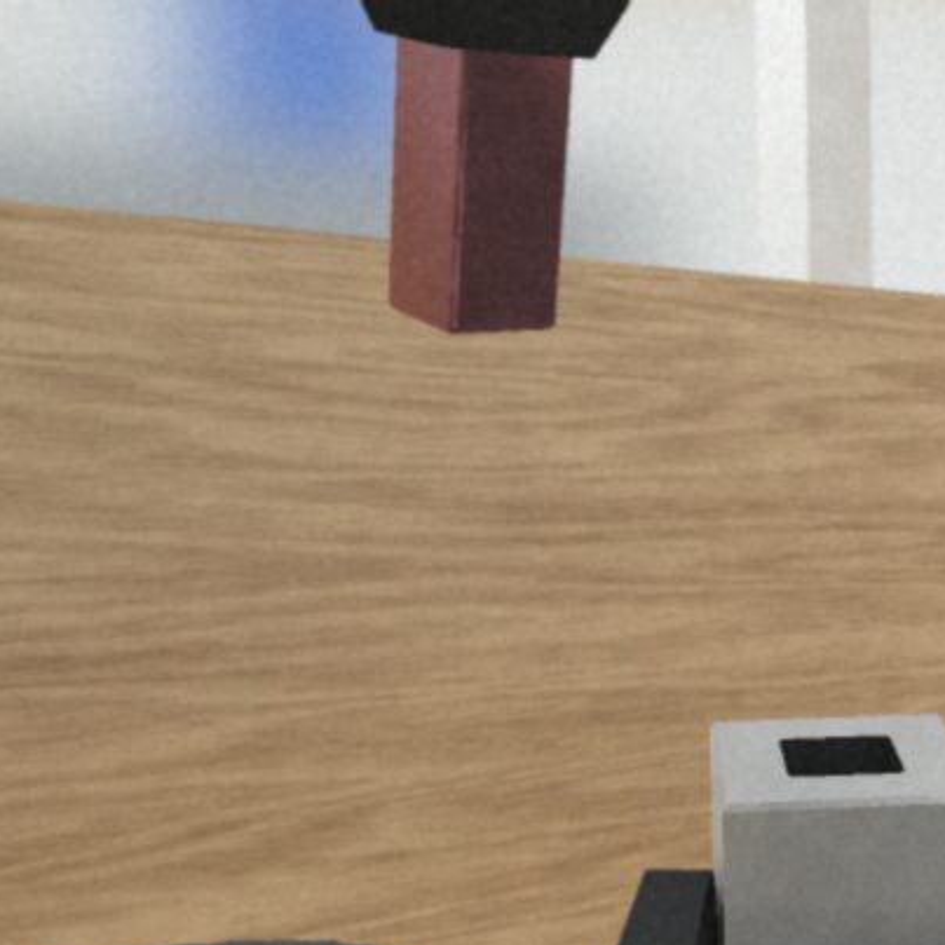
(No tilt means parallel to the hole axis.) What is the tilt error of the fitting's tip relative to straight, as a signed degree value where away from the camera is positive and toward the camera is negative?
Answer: +7°
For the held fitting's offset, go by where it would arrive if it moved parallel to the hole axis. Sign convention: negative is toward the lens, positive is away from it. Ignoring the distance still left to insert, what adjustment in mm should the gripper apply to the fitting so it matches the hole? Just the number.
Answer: 1.7
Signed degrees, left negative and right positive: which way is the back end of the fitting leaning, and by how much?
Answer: +7°
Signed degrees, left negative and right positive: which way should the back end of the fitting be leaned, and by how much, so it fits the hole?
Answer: -7°
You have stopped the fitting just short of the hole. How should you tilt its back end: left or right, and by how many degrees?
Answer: Left, 7°
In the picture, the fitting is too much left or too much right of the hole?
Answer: Too much left
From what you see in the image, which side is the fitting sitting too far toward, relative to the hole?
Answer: The left
